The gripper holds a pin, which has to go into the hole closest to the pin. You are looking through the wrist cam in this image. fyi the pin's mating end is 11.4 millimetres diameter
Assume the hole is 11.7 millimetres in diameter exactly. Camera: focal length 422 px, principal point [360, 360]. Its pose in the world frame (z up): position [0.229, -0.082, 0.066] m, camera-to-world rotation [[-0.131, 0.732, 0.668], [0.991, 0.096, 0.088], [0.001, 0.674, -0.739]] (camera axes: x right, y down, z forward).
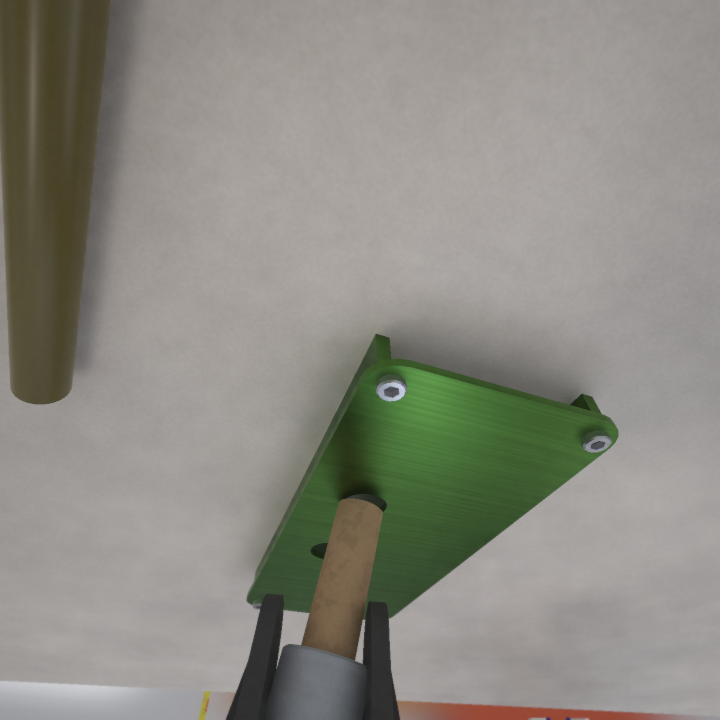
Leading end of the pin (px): [360, 509]
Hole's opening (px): [364, 505]
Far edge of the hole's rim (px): [364, 517]
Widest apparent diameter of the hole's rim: 46 px
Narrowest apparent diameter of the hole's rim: 23 px
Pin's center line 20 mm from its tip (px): [340, 595]
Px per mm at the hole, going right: 3.9
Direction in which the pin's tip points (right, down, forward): [0.22, -0.72, 0.65]
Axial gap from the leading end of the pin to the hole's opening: 2 mm
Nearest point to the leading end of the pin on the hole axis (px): [364, 511]
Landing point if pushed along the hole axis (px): [360, 503]
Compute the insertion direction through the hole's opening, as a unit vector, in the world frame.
[0.00, 0.00, -1.00]
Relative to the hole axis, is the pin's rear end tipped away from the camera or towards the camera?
Away
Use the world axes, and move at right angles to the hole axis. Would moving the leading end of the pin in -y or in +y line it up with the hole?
+y
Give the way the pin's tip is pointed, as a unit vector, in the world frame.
[-0.12, 0.20, -0.97]
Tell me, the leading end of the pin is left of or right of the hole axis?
Left
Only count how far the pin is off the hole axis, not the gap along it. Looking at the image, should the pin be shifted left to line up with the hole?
No
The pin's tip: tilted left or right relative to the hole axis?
Right
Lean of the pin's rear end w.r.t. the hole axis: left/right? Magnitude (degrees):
Left, 13°
